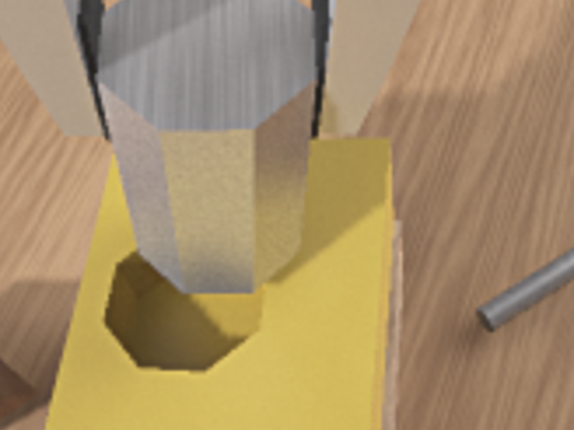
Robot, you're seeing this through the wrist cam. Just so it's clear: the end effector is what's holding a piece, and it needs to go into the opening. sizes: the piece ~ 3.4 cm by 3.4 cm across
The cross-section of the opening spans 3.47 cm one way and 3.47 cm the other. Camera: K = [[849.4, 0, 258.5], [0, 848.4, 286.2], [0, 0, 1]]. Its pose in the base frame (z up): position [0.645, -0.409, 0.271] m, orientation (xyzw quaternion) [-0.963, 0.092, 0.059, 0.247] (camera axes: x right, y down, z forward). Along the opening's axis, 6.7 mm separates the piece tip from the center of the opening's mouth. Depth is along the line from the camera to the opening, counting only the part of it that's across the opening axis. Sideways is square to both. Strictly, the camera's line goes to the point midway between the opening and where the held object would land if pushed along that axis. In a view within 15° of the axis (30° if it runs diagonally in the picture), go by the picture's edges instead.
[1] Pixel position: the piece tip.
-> (219, 223)
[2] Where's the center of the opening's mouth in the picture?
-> (185, 295)
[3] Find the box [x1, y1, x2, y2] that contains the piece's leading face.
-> [139, 158, 299, 294]
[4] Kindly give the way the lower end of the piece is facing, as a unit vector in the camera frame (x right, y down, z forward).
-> [-0.01, 0.46, 0.89]
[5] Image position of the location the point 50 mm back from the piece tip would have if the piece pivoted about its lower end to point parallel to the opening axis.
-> (158, 61)
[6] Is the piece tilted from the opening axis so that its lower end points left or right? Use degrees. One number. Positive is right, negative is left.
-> -8
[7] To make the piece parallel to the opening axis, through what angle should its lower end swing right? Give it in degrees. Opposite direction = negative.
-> 8
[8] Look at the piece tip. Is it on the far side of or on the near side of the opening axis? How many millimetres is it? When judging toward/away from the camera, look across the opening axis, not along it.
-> far side, 9.2 mm
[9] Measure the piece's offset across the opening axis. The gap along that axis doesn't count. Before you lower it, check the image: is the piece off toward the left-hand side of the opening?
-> No
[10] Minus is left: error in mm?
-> 13.0 mm
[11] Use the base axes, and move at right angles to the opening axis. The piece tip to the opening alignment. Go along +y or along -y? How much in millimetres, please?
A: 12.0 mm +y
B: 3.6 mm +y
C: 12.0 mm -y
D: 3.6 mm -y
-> C
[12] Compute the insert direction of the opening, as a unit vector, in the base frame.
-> [0.00, 0.00, -1.00]
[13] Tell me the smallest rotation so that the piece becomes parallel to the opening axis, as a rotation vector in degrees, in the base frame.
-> [-2, -9, 0]
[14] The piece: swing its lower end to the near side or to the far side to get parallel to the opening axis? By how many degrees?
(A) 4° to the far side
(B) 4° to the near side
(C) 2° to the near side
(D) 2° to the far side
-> B
